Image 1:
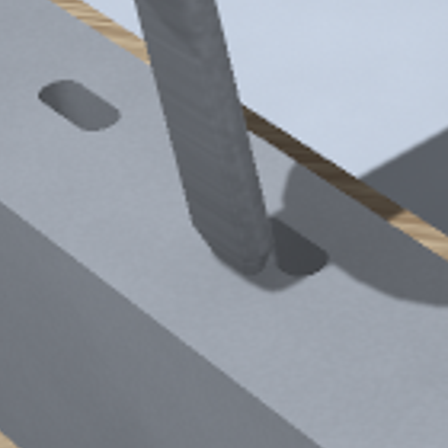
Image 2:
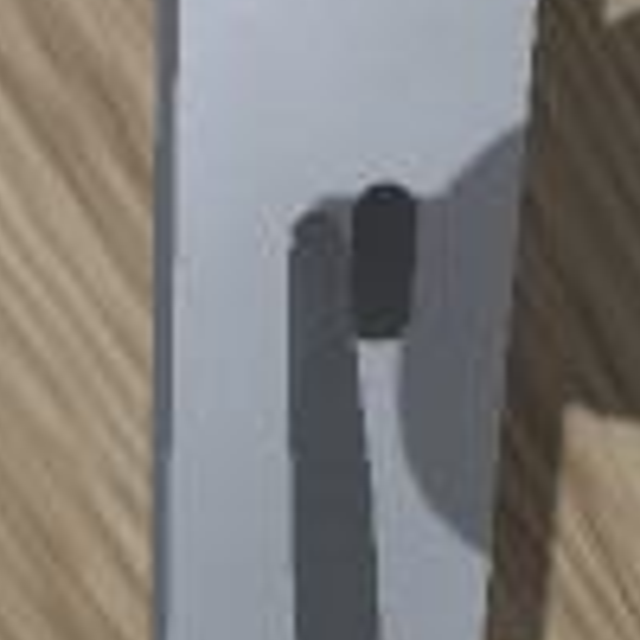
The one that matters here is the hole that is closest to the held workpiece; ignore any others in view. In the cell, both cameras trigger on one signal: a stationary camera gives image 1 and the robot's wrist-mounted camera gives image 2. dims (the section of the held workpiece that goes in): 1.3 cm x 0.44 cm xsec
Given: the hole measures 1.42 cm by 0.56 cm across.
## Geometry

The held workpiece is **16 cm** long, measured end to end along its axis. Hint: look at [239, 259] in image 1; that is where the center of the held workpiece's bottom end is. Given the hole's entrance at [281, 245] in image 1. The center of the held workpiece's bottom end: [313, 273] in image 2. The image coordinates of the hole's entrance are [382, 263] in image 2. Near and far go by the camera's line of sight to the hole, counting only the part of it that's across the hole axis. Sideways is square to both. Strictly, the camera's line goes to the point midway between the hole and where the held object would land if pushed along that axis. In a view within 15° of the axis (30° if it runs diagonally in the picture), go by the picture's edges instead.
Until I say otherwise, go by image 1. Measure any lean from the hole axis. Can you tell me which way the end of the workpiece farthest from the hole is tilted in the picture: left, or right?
Left
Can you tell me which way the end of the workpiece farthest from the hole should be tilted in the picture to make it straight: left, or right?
Right
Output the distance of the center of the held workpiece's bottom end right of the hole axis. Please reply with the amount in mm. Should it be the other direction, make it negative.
-4.9
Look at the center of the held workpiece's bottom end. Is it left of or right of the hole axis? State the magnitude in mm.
Left, 4.9 mm
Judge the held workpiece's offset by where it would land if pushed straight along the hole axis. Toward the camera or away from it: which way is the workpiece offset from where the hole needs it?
Toward
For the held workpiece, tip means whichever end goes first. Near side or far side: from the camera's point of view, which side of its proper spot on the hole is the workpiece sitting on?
Near side
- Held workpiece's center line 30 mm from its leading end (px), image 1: [185, 44]
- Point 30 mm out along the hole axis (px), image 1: [255, 28]
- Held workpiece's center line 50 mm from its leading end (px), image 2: [329, 498]
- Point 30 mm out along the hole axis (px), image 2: [434, 397]
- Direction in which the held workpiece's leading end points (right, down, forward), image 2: [0.07, -0.39, 0.92]
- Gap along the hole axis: 1.6 mm
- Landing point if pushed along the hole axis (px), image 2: [312, 266]
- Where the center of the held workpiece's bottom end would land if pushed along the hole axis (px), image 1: [241, 270]
